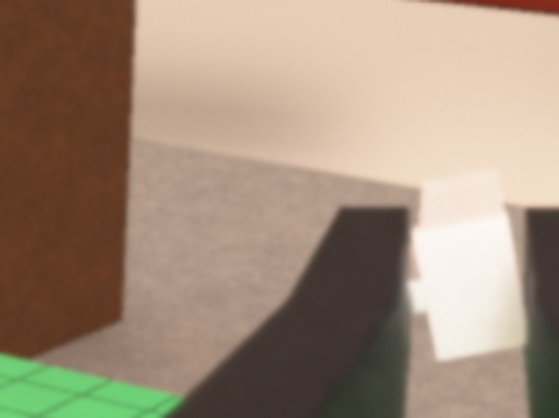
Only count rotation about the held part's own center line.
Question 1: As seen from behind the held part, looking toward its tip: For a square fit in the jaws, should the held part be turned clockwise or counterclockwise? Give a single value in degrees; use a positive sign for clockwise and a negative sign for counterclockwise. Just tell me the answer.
10
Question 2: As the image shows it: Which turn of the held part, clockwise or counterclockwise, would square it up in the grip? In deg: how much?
clockwise, 10°
